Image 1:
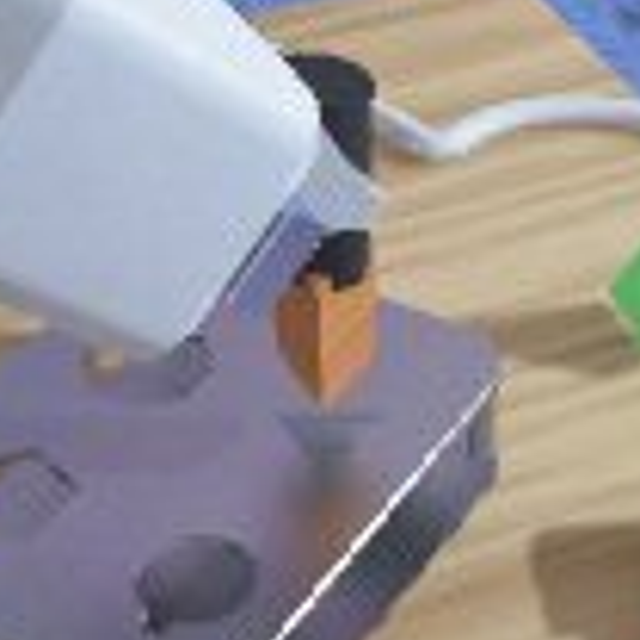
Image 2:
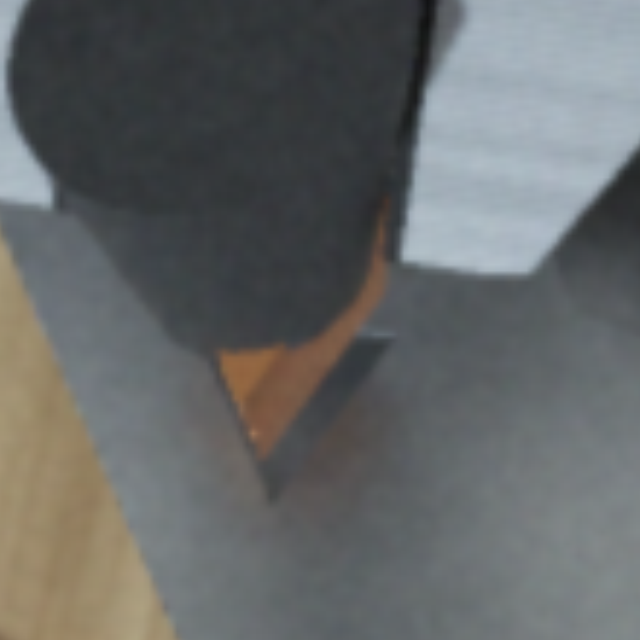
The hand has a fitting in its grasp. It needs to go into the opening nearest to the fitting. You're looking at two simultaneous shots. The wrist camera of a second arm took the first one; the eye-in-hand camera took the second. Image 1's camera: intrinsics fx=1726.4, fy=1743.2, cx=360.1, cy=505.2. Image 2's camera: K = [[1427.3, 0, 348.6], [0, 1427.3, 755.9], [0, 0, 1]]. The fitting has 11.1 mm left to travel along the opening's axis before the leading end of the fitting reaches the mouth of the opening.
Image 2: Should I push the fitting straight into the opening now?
Yes. It's lined up and straight, so slide it straight in.
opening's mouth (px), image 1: [327, 434]
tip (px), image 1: [325, 384]
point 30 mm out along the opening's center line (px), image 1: [321, 290]
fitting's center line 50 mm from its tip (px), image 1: [315, 116]
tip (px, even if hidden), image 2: [278, 352]
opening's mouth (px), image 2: [285, 383]
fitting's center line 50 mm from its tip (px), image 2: [225, 102]
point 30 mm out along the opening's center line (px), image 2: [266, 289]
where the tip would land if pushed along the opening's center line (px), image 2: [284, 382]
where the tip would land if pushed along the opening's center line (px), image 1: [327, 435]
